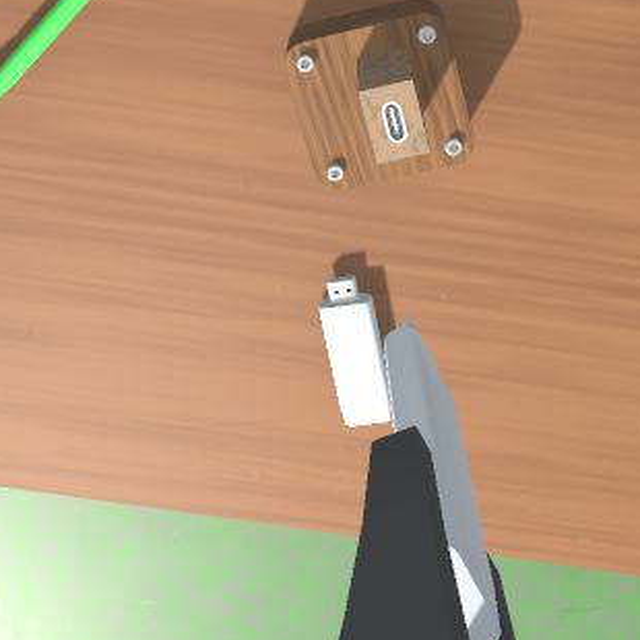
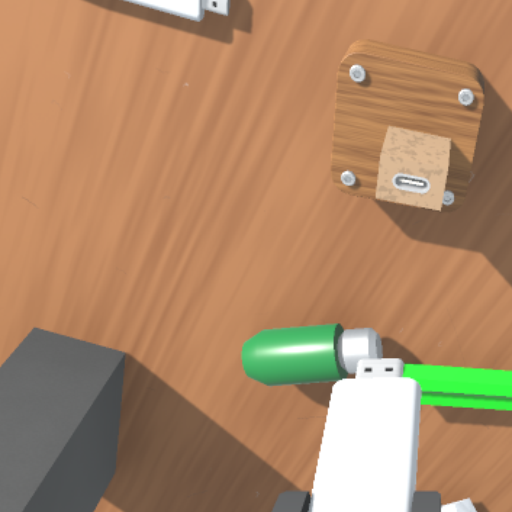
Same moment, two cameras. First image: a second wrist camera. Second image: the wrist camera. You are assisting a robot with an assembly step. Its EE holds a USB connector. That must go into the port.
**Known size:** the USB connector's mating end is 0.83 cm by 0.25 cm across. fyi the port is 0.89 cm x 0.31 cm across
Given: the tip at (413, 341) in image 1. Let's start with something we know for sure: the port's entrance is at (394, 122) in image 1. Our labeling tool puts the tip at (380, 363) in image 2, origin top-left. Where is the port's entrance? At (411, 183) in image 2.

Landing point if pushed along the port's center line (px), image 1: (389, 121)
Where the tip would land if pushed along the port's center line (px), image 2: (413, 180)
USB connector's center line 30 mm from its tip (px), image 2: (364, 490)

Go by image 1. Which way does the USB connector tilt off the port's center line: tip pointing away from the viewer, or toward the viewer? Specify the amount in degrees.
Away, 2 degrees

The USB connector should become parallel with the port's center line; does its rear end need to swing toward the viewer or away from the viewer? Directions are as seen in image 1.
Away
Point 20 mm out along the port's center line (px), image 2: (405, 215)

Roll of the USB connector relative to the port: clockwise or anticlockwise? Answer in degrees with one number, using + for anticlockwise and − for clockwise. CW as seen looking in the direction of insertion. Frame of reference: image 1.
12

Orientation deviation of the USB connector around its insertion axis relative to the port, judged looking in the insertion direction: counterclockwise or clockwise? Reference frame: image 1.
counterclockwise

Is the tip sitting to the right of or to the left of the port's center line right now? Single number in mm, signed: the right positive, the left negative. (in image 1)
-1.0

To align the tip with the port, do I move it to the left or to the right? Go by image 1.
Right
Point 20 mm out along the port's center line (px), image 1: (399, 160)
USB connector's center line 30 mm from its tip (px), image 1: (438, 484)

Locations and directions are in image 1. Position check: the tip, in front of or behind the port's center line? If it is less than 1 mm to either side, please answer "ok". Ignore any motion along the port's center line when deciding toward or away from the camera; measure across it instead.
ok

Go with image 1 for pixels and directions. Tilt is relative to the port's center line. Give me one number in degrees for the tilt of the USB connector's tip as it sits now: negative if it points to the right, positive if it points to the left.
+2°
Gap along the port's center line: 82.5 mm
